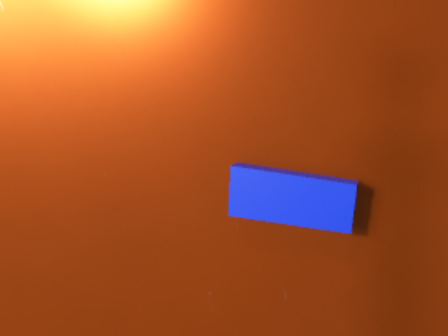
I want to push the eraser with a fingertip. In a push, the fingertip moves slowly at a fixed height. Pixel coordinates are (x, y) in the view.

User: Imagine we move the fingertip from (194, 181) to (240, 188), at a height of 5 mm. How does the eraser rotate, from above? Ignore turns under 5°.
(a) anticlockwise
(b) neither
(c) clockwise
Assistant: b
